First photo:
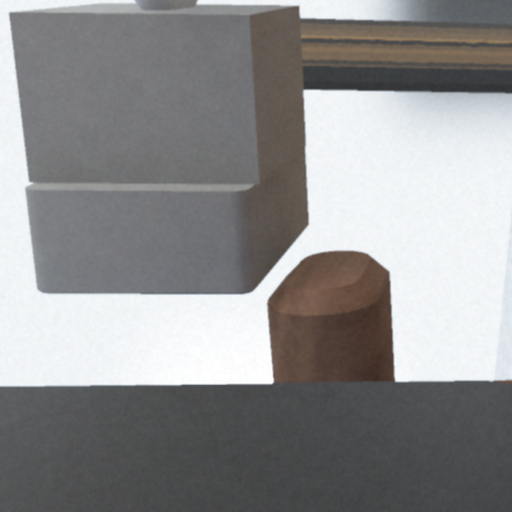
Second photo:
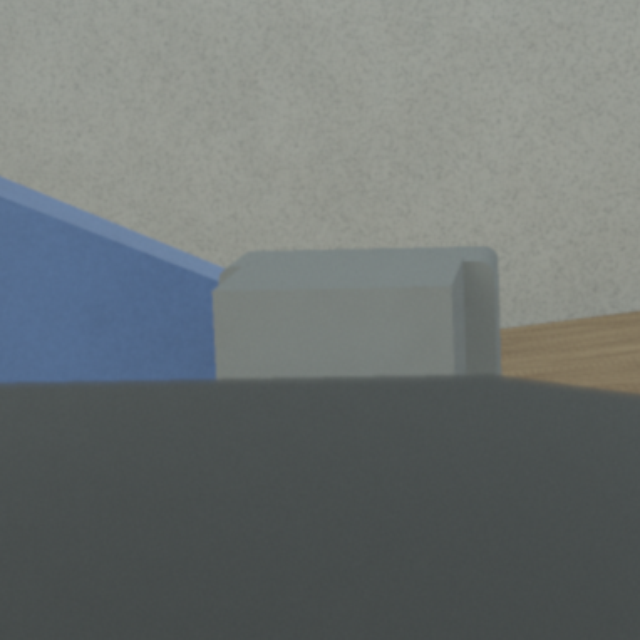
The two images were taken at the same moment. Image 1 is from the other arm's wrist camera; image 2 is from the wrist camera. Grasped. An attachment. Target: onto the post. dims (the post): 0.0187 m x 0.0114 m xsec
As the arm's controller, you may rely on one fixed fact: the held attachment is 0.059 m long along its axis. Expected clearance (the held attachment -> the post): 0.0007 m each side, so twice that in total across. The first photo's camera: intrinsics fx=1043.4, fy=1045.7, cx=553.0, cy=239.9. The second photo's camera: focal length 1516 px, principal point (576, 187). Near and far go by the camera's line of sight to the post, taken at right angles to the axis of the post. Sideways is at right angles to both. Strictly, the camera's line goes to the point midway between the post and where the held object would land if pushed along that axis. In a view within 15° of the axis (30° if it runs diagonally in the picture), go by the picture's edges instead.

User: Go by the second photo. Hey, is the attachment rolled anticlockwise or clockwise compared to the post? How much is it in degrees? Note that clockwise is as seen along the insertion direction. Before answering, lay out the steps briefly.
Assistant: Across its leading end, its midline runs from (243, 345) to (500, 339)
Matched to the post, that would run from (243, 344) to (500, 340)
So it's rolled about 0°
Answer: 0°

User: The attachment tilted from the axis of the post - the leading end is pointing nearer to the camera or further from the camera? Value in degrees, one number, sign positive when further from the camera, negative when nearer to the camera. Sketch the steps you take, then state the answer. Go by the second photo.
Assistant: Leading end at (372, 342)
10 mm back along its center line: (359, 363)
If it were straight, that would be at (360, 362)
The difference has a component of 1.7 px further from the camera
At about 9.5 px/mm, that's 1.7 / 9.5 = 0.2 mm
Its tail end leans asin(0.2 / 10) = 1° that way, so its leading end points nearer to the camera
Answer: -1

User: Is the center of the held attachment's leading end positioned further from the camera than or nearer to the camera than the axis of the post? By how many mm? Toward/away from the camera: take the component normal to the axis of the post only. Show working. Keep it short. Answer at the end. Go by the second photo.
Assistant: The second photo: leading end at (372, 342), post at (336, 485)
The first photo: leading end at (188, 255), post at (330, 268)
Let g be the gap along the axis, d the offset away from the second photo's camera, and s the offset to the right in the second photo
s ≈ -4.0 mm
In the second photo it looks -15.4 mm out along the axis: 0.32 g + 0.95 d + 0.03 s = -15.4
In the first photo it looks 2.5 mm out along the axis: 0.96 g - 0.18 d + 0.21 s = 2.5
Solving: g = 0.4 mm, d = -16.2 mm
Answer: Nearer, 16.2 mm
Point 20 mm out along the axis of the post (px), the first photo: (318, 76)
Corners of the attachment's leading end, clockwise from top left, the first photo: (31, 294), (138, 222), (311, 224), (252, 295)
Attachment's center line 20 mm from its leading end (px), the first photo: (173, 69)
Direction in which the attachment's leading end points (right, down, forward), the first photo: [-0.01, 0.97, 0.26]
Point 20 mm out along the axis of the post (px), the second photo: (306, 545)
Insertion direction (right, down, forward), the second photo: [-0.01, -0.10, 0.99]
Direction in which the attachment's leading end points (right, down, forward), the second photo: [-0.01, -0.12, 0.99]
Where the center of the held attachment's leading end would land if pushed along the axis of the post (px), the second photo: (372, 341)
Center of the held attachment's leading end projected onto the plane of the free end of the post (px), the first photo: (189, 258)
